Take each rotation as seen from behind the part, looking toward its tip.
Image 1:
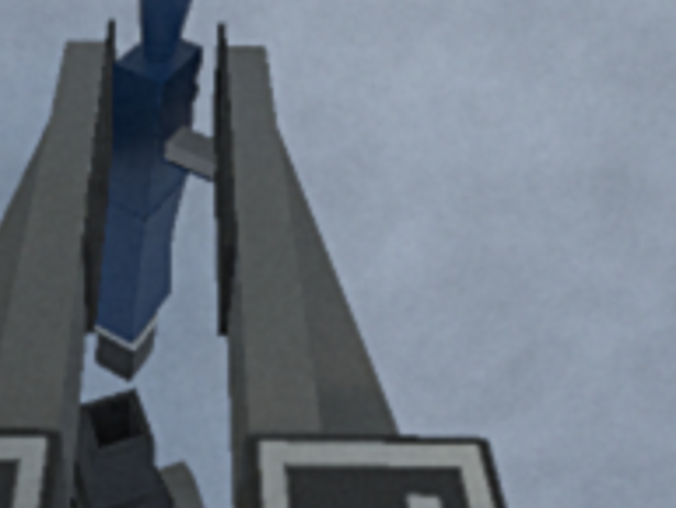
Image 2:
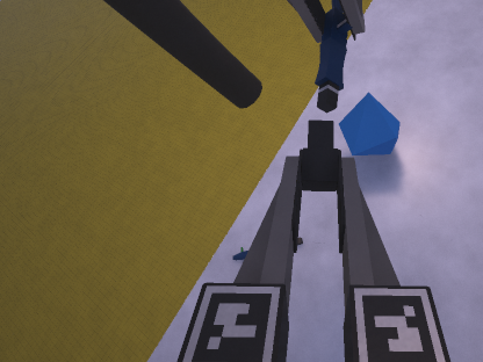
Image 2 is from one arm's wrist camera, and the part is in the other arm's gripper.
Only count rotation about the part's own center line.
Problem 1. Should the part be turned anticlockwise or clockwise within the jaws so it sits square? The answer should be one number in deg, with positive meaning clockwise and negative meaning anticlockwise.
-28.9

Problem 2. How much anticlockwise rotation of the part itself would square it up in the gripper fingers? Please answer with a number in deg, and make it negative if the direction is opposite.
28.9
